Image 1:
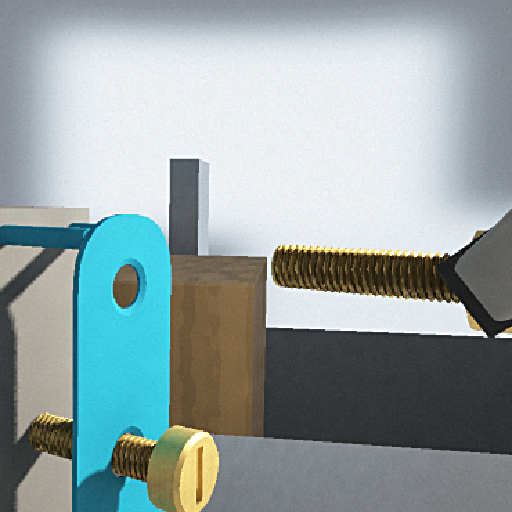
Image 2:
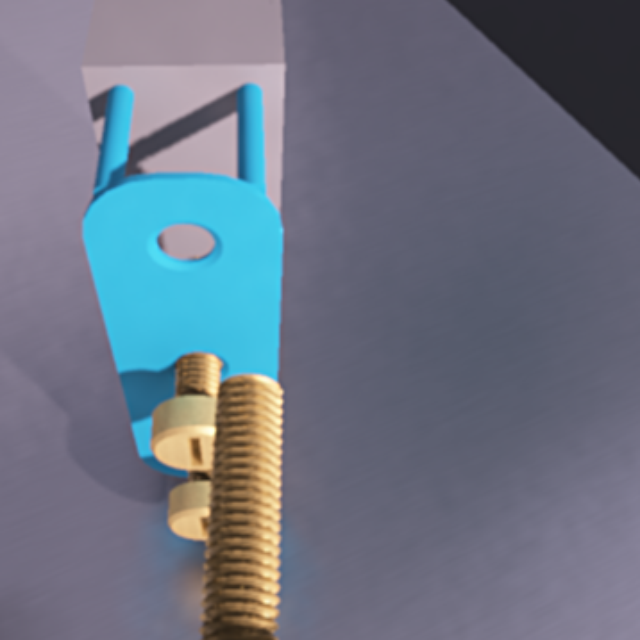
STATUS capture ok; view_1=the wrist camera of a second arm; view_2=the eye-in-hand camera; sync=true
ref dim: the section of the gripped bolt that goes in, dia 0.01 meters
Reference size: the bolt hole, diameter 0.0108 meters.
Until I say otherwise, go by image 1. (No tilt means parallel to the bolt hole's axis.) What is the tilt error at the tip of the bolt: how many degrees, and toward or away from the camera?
2.7° away from the camera

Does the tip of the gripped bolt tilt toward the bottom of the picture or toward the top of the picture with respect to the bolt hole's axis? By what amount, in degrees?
Up, 0.2°

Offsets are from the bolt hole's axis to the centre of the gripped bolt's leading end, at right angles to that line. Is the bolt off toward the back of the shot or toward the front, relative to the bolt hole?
Toward the back
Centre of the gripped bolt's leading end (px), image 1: (280, 265)
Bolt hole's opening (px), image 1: (129, 286)
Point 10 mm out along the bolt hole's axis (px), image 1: (163, 290)
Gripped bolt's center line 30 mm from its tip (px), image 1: (414, 275)
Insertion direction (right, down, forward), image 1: [-0.84, -0.04, 0.54]
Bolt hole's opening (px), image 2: (185, 247)
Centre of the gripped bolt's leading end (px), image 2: (248, 389)
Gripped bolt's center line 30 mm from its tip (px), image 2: (240, 592)
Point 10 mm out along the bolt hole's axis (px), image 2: (182, 290)
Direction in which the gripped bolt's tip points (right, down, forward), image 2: [0.03, -0.79, 0.62]
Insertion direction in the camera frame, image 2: [-0.01, -0.79, 0.62]
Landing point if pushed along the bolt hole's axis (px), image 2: (246, 222)
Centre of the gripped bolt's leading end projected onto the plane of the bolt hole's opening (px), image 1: (156, 257)

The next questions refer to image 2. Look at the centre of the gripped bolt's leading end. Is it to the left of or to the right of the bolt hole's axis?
Right
